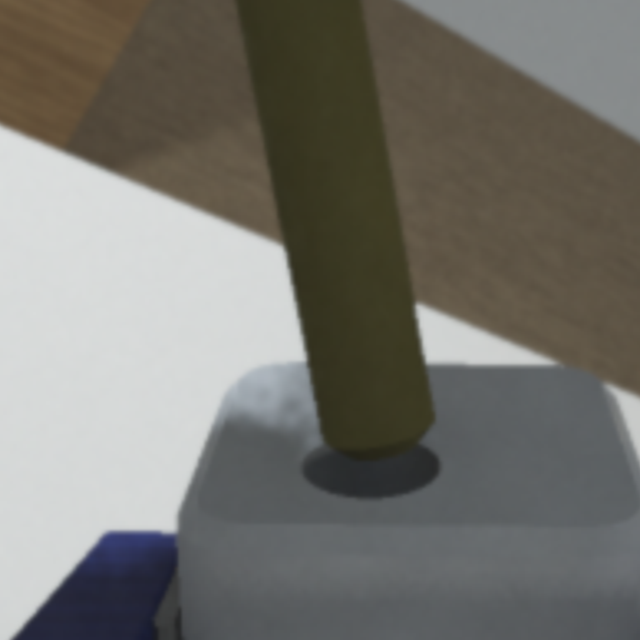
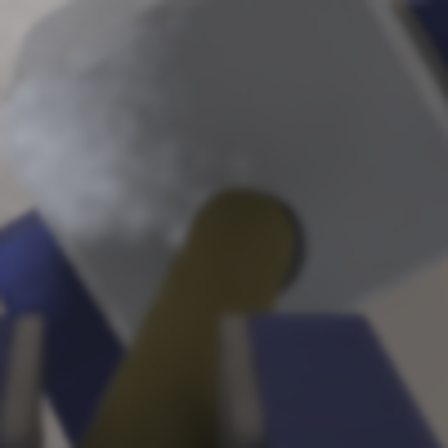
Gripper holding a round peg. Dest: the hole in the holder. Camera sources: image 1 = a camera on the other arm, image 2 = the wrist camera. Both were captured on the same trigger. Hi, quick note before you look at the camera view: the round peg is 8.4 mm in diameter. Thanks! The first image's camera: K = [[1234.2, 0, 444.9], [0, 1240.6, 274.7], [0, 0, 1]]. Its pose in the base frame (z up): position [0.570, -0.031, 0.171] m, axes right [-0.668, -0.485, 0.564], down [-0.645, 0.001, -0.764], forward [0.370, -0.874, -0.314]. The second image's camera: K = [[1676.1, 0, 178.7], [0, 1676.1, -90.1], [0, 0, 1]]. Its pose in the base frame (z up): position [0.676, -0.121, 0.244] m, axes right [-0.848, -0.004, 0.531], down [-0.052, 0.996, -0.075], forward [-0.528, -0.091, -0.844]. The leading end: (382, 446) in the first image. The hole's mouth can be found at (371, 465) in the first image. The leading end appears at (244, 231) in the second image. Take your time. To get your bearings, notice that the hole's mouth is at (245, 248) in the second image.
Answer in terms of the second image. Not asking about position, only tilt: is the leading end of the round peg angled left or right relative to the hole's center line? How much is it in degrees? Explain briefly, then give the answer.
Leading end at (244, 231)
30 mm back along its center line: (176, 398)
If it were straight, that would be at (275, 400)
The difference has a component of 97.2 px left
At about 15.7 px/mm, that's 97.2 / 15.7 = 6.2 mm
Its back end leans asin(6.2 / 30) = 12° that way, so its leading end points right
Answer: right, 12°
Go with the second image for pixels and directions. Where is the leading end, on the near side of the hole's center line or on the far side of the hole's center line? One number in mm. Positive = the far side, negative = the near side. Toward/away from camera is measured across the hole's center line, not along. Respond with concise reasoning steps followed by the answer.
The second image: leading end at (244, 231), hole at (245, 248)
The first image: leading end at (382, 446), hole at (371, 465)
Let g be the gap along the axis, d the offset away from the second image's camera, and s the offset to the right in the second image
s ≈ 0.2 mm
In the second image it looks -1.3 mm out along the axis: 0.37 g + 0.93 d = -1.3
In the first image it looks 1.3 mm out along the axis: 0.89 g - 0.41 d - 0.17 s = 1.3
Solving: g = 0.7 mm, d = -1.7 mm
Answer: -1.7
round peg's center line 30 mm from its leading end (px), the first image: (304, 32)
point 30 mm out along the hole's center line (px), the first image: (370, 43)
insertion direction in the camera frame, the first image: [-0.02, 0.95, 0.31]
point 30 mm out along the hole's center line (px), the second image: (276, 420)
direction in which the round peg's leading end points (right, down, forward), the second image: [0.18, -0.17, 0.97]
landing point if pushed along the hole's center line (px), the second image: (244, 228)
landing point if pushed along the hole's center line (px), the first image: (382, 455)
